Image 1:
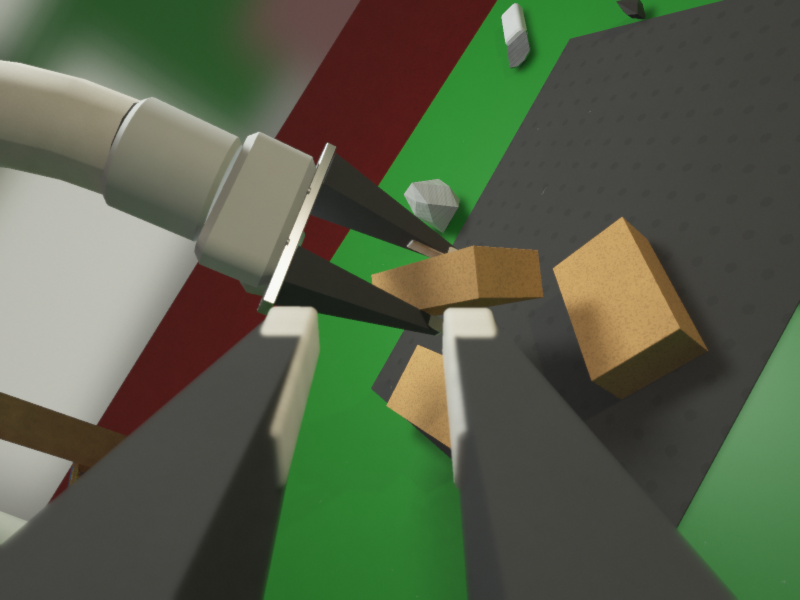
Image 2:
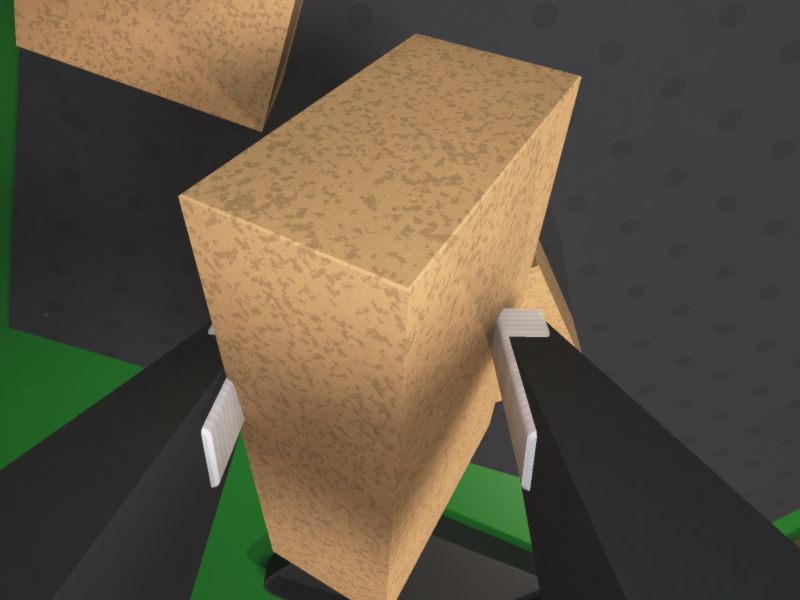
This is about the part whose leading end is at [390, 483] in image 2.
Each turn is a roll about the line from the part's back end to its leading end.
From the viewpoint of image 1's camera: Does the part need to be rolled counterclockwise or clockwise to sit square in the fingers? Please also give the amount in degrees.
28° clockwise

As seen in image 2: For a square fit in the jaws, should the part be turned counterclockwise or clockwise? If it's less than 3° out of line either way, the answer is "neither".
counterclockwise

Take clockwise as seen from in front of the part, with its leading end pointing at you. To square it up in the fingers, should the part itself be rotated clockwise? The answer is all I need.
yes

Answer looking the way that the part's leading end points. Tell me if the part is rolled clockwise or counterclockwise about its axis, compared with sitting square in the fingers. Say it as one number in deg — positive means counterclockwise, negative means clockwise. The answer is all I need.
-28
